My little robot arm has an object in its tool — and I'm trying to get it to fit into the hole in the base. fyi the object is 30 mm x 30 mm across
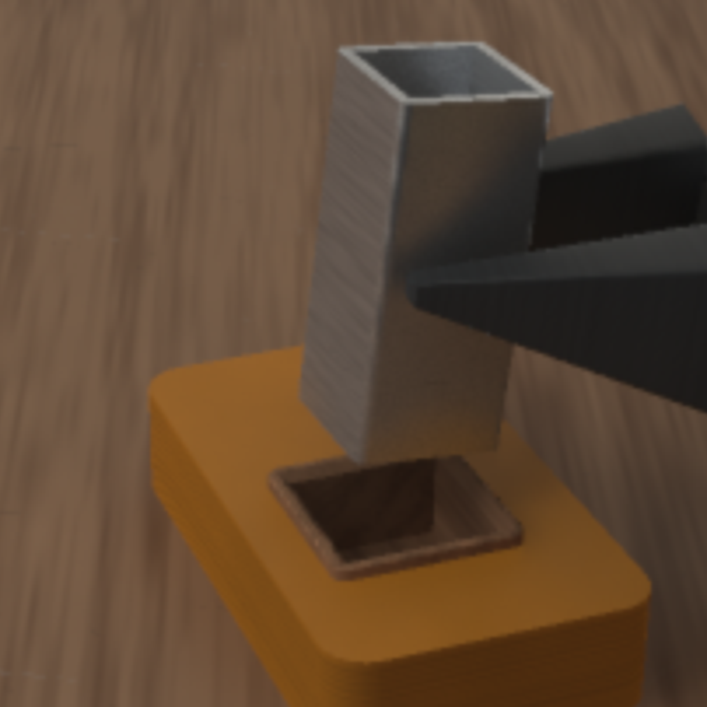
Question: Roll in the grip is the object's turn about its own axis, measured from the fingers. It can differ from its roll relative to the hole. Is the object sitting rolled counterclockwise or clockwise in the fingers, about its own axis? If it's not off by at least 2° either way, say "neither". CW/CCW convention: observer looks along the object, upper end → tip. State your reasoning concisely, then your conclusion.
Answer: Across its tip, its midline runs from [324, 428] to [466, 414]
Square in the fingers, that would run from [319, 418] to [473, 424]
So it's rolled about 16° counterclockwise
Answer: Counterclockwise
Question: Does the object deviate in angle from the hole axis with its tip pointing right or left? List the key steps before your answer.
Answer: Tip at [396, 421]
50 mm back along its center line: [429, 178]
If it were straight, that would be at [402, 183]
The difference has a component of 26.8 px right
At about 5.52 px/mm, that's 26.8 / 5.52 = 4.9 mm
Its upper end leans asin(4.9 / 50) = 6° that way, so its tip points left
Answer: Left
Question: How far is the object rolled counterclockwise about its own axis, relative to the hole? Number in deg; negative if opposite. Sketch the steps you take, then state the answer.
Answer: Across its tip, its midline runs from [324, 428] to [466, 414]
Matched to the hole, that would run from [323, 427] to [467, 415]
So it's rolled about 2° counterclockwise
Answer: 2
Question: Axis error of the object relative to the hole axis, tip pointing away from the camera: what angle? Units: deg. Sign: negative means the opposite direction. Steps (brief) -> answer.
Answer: Tip at [396, 421]
50 mm back along its center line: [429, 178]
If it were straight, that would be at [402, 183]
The difference has a component of 6.5 px farther from the camera
At about 2.27 px/mm, that's 6.5 / 2.27 = 2.9 mm
Its upper end leans asin(2.9 / 50) = 3° that way, so its tip points closer to the camera
Answer: -3
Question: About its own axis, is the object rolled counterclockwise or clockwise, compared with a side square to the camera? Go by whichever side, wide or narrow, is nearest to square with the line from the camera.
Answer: Counterclockwise
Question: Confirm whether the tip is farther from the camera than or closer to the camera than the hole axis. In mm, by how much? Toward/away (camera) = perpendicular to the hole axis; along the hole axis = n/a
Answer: 6.6 mm farther
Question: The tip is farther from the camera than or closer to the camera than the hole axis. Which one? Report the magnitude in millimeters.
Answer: 6.6 mm farther
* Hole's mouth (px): [393, 500]
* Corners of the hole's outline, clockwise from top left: [288, 475], [435, 447], [502, 525], [348, 556]
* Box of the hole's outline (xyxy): [288, 447, 502, 556]
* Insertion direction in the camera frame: [0.03, 0.87, 0.49]
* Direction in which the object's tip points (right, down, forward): [-0.08, 0.89, 0.45]
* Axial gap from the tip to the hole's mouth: 13.6 mm
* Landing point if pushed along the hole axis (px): [394, 482]
